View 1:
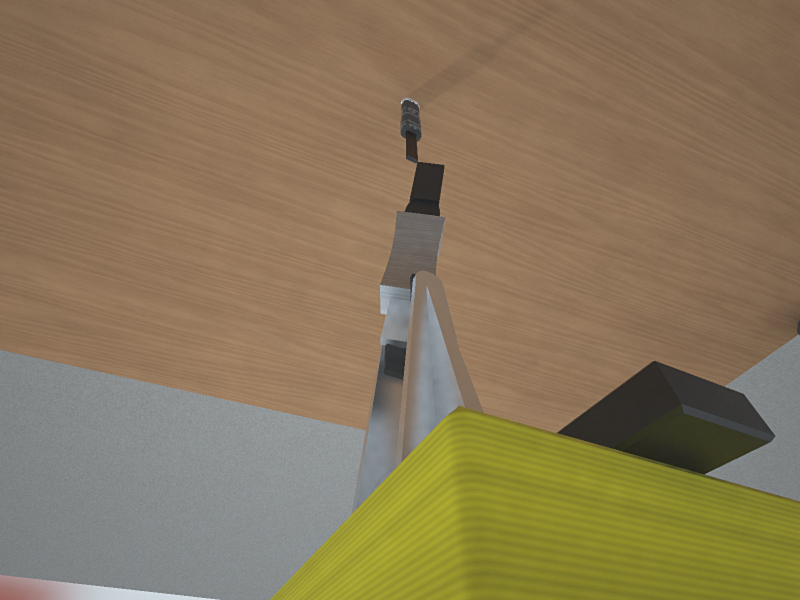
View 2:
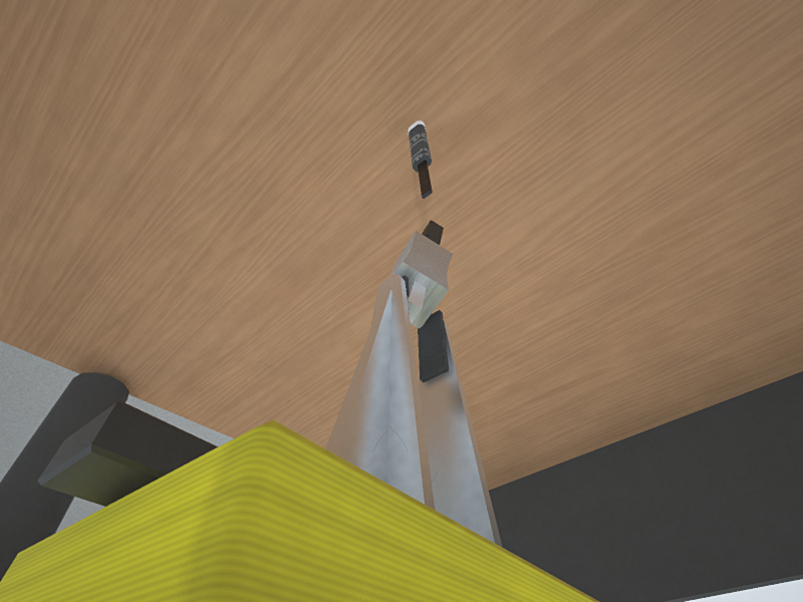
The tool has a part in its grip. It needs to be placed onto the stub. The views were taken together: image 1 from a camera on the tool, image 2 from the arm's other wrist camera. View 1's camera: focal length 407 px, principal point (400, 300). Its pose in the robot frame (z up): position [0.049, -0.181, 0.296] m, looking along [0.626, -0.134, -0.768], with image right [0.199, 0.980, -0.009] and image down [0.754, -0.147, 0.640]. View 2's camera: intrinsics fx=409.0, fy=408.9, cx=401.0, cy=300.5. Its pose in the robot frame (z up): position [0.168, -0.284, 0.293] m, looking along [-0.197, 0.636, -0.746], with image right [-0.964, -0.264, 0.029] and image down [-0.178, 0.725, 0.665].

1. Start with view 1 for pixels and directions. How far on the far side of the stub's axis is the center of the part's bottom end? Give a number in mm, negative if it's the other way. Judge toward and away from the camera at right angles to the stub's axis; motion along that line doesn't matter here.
-3.5
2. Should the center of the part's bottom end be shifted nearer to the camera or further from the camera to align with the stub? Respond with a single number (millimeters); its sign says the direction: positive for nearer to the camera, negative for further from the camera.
-3.5
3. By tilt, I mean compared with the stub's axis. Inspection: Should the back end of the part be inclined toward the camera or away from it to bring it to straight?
The back end should be inclined 15.3° toward the camera.
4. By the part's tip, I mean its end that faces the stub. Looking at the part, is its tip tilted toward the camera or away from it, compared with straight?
toward
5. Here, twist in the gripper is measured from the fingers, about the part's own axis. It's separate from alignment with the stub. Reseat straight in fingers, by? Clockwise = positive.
+22.0°
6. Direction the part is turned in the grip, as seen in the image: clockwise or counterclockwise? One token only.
counterclockwise
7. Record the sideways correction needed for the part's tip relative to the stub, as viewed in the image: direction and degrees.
Left, 10.2°
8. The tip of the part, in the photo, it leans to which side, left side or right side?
right
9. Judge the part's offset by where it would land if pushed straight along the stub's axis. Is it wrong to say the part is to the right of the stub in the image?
No
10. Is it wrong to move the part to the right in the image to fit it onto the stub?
Yes
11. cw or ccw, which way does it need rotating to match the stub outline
cw
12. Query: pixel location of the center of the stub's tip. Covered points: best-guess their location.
(412, 159)
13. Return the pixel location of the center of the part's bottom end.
(430, 170)
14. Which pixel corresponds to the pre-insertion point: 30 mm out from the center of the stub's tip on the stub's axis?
(413, 185)
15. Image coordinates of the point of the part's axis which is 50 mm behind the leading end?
(415, 256)
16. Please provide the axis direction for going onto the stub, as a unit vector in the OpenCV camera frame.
[0.01, -0.64, 0.77]
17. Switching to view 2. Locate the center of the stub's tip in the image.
(427, 194)
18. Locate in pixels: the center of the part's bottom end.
(430, 233)
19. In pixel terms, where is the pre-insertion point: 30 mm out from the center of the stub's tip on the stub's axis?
(431, 224)
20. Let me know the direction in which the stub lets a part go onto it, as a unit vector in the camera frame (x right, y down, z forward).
[-0.03, -0.67, 0.75]
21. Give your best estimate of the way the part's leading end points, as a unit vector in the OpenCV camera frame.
[0.15, -0.44, 0.88]
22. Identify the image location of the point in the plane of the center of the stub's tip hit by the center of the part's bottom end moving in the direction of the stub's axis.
(427, 209)
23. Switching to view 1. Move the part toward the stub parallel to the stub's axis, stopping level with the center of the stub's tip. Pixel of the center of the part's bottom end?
(428, 150)
